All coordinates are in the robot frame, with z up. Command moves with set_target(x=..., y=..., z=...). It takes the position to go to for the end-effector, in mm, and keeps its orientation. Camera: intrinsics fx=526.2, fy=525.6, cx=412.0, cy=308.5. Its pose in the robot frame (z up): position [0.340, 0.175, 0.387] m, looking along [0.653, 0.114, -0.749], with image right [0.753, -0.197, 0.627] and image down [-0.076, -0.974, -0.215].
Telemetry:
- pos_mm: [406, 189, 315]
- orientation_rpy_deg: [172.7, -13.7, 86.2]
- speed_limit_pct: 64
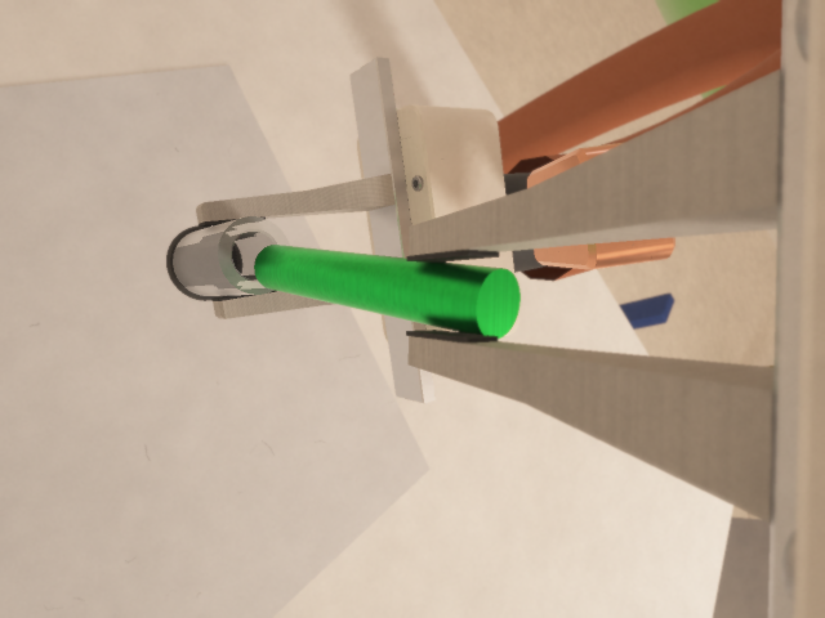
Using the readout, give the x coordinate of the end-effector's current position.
406 mm
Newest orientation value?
[172.7, -13.7, 86.2]
